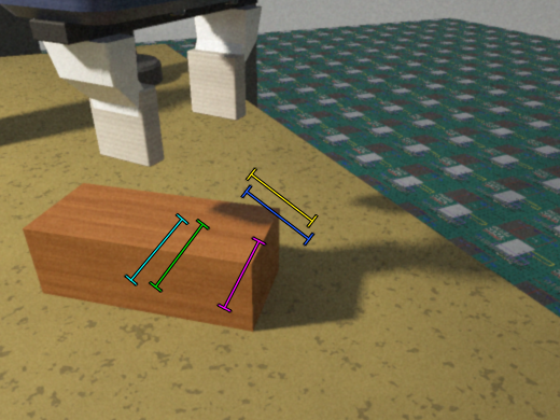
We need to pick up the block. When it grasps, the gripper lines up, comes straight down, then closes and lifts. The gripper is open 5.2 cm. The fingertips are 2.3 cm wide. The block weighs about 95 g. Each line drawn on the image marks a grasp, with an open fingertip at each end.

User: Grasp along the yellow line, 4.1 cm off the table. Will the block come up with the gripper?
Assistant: No.
